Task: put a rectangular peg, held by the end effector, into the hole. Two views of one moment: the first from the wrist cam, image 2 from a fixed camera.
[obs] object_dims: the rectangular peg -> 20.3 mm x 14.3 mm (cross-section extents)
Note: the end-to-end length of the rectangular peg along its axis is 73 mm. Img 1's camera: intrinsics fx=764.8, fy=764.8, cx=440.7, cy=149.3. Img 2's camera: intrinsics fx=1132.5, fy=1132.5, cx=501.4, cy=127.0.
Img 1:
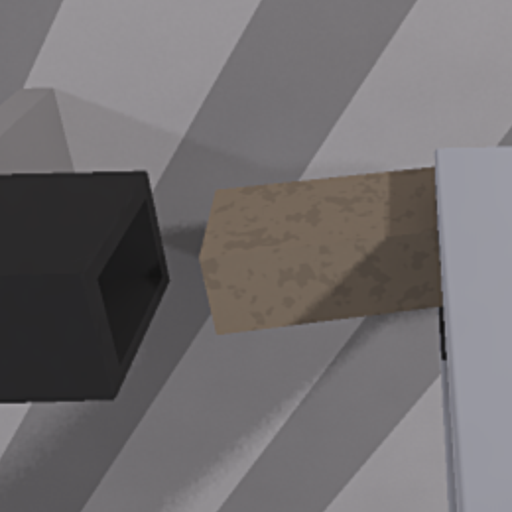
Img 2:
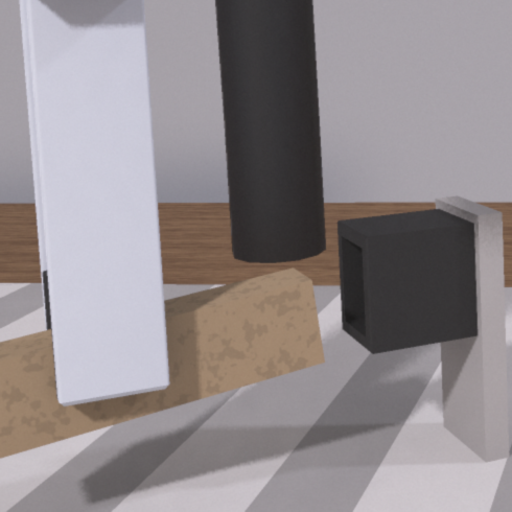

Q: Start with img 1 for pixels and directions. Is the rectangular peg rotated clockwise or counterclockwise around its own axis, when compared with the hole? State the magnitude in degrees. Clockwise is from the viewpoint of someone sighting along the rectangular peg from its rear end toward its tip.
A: 0°

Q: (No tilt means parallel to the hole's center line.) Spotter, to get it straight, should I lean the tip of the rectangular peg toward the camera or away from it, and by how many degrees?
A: Away from the camera, 4°

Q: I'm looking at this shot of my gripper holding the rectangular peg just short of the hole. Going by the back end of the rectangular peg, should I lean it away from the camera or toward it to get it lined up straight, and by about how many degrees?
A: Toward the camera, 4°

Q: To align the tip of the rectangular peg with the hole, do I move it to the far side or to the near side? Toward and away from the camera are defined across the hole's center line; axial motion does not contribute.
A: Near side

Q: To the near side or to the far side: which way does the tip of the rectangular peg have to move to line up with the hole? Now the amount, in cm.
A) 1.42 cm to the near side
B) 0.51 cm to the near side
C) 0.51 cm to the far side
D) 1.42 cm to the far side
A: B

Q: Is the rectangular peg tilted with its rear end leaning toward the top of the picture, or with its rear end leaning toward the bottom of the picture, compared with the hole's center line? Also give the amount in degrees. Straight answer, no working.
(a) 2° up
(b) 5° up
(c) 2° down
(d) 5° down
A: b
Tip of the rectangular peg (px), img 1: (216, 259)
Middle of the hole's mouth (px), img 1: (133, 277)
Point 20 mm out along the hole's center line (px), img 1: (264, 274)
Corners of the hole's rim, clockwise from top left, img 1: (146, 197), (162, 277), (119, 366), (97, 278)
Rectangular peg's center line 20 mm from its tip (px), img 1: (340, 244)
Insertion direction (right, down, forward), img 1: [-1.00, 0.02, -0.03]
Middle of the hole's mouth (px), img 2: (353, 285)
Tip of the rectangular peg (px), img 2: (308, 314)
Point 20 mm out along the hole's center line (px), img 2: (272, 297)
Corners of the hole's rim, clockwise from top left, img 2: (341, 235), (361, 248), (365, 337), (345, 321)
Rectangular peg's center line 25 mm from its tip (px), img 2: (205, 342)
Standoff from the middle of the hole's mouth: 1.11 cm
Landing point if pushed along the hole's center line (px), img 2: (353, 307)
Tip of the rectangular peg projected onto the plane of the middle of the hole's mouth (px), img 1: (145, 261)
